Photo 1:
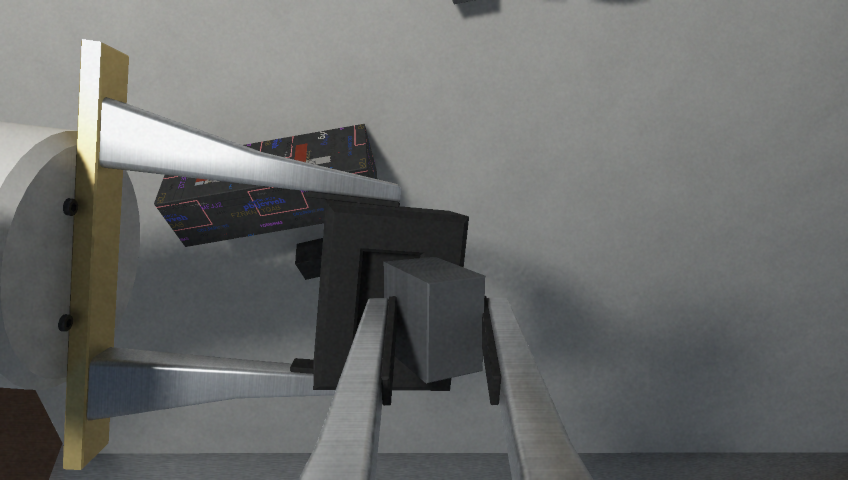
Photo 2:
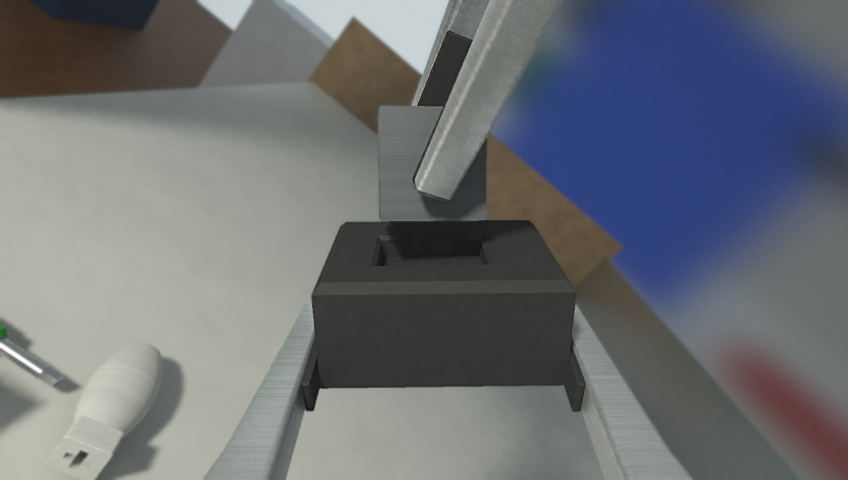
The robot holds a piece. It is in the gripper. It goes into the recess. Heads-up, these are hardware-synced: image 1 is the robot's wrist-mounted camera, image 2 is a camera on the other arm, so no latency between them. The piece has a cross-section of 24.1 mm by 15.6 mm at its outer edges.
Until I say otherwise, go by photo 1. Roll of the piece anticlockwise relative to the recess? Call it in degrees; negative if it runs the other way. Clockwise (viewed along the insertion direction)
6

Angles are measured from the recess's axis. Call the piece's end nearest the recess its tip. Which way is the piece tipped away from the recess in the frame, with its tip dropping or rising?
rising

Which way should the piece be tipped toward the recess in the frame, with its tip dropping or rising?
dropping

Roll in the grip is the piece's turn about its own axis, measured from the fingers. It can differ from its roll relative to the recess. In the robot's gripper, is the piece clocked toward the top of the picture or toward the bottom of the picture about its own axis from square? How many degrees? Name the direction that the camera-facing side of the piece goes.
1° up

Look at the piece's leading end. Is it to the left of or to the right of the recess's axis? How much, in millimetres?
5.0 mm right

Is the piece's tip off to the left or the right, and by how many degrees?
The left, 15°

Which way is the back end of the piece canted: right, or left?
It's canted right.

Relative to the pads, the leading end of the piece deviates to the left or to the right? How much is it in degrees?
28° left
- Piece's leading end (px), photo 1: (409, 301)
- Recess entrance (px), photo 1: (388, 296)
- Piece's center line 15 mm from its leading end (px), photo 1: (435, 316)
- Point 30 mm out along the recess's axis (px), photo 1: (406, 327)
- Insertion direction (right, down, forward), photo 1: [-0.21, -0.13, 0.97]
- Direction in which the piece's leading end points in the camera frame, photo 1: [-0.46, -0.15, 0.88]
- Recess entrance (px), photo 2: (431, 249)
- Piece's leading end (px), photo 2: (429, 220)
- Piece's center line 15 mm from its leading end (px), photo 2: (429, 157)
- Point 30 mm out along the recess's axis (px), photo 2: (431, 119)
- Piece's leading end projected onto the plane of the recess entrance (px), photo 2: (429, 241)
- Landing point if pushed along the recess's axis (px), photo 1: (405, 296)

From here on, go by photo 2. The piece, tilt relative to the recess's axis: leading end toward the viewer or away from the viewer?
Toward
